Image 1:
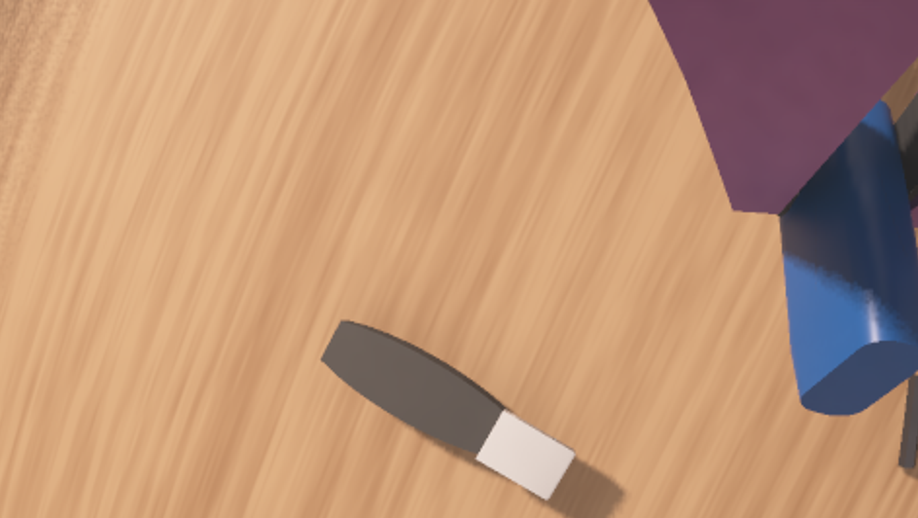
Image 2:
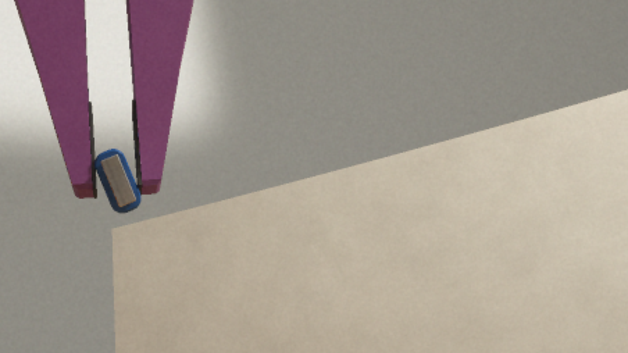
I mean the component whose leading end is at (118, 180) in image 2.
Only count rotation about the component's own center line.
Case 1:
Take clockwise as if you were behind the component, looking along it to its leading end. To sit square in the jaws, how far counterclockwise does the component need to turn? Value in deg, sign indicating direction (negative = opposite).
18.9
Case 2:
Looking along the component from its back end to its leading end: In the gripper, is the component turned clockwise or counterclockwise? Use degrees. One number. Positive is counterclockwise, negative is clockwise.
-18.9
